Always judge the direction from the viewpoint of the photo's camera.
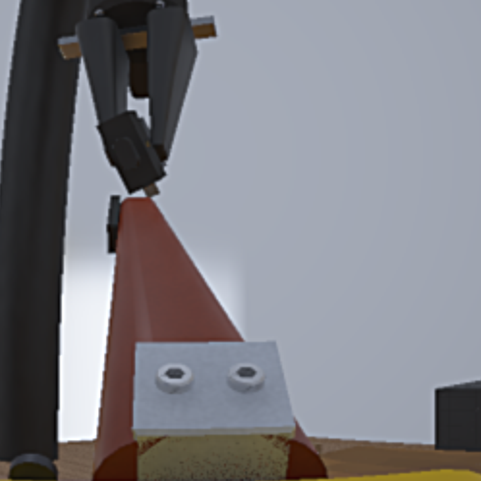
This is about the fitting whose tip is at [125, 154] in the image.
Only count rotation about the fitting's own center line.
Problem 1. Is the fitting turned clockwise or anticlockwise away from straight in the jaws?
anticlockwise
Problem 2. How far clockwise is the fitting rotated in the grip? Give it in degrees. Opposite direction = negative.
-18.6
